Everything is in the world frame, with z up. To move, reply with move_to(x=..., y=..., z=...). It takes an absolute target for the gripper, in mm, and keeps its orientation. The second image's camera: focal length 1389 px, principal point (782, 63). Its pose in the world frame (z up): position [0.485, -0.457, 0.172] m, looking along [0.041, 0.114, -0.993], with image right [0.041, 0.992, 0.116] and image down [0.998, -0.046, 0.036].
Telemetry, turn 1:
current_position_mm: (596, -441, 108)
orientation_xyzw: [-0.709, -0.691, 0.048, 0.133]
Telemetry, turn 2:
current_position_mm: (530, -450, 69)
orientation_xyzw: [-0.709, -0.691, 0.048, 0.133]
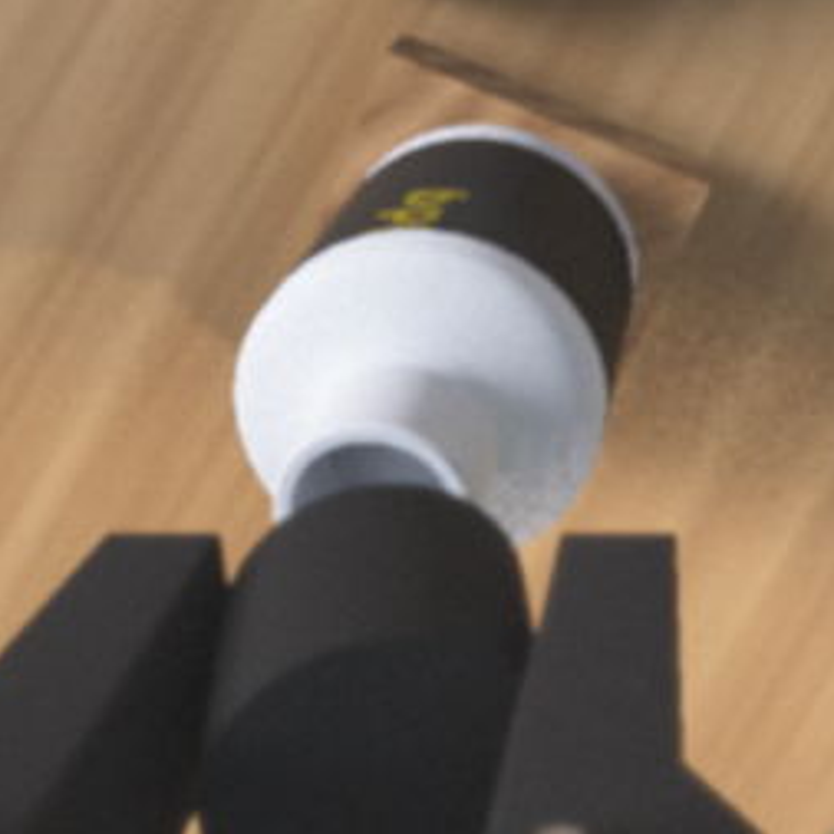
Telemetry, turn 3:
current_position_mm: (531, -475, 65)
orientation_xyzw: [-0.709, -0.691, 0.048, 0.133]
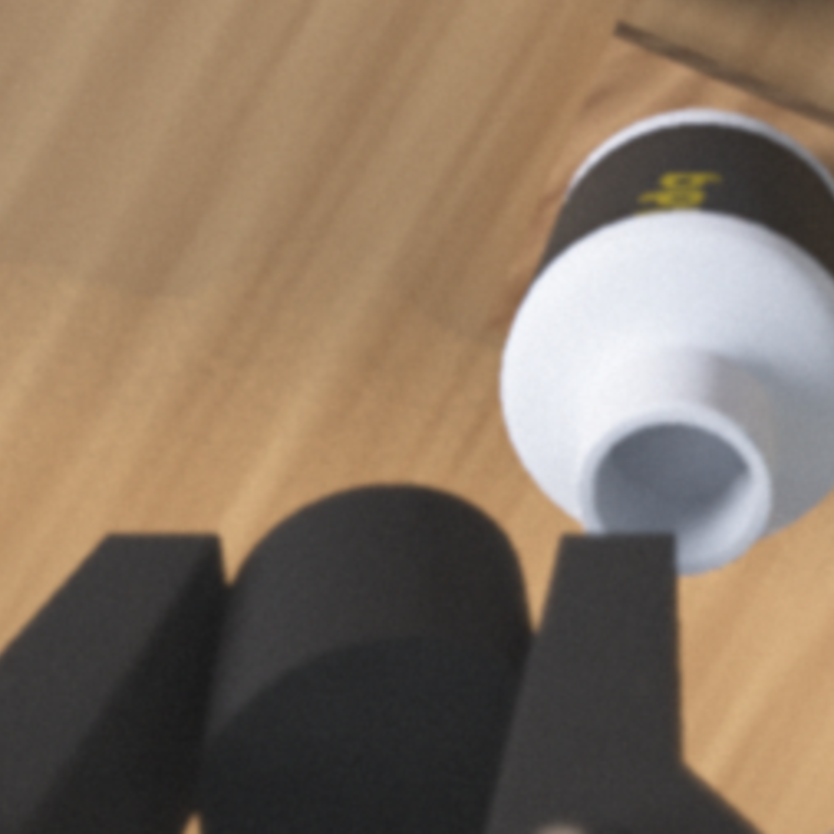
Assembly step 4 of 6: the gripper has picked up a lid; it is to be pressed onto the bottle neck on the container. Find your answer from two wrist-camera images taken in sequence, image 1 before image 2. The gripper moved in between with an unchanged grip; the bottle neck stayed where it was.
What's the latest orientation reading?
[-0.709, -0.691, 0.048, 0.133]

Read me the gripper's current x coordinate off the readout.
531

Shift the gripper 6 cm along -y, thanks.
move_to(x=531, y=-535, z=65)
